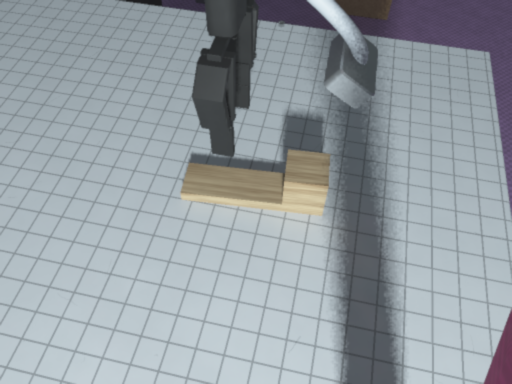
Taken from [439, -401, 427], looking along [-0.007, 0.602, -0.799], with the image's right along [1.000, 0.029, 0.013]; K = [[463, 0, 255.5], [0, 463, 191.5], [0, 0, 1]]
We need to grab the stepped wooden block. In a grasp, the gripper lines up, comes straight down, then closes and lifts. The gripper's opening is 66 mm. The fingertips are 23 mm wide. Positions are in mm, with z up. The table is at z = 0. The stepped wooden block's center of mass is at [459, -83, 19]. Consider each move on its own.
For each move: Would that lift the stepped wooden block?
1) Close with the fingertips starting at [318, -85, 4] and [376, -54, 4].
No.
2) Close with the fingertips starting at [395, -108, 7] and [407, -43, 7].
Yes.
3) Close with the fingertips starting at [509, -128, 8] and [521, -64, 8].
Yes.
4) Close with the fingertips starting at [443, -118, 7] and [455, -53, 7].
Yes.
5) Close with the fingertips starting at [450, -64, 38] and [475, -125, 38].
No.
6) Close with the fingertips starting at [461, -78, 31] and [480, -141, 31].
No.
